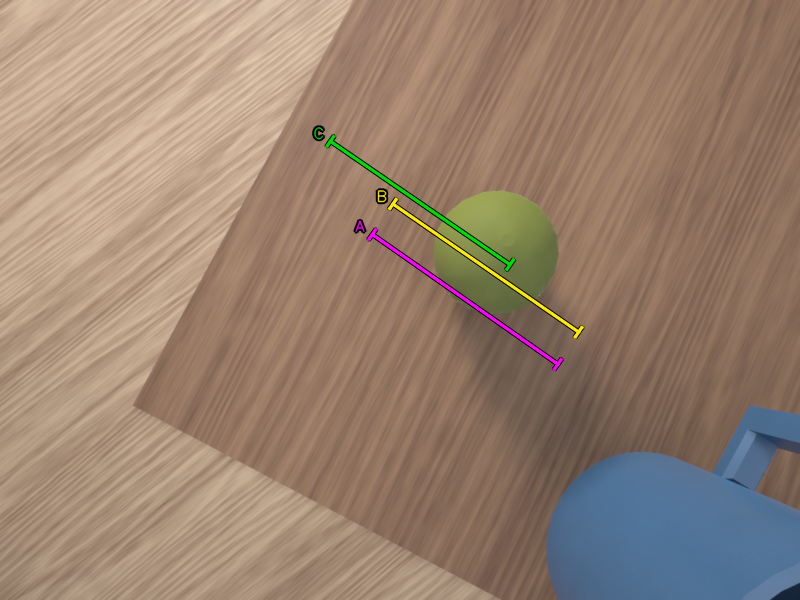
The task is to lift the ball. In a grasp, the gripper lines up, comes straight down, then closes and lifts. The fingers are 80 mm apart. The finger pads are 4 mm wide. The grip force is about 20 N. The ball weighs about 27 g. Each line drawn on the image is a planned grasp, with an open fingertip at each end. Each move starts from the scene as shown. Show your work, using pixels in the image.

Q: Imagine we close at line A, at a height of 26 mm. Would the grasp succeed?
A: Open fingertips: (372, 234) and (557, 364)
Way in: clear.
The fingers overlap it by 8 mm from their tips.
They meet a corner or a slope.
That's too steep for friction to hold.
Answer: No

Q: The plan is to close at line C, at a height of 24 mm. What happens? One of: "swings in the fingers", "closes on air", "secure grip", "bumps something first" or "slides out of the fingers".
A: Open fingertips: (330, 141) and (510, 264)
Way in: a finger hits the ball at (524, 256).
Answer: bumps something first
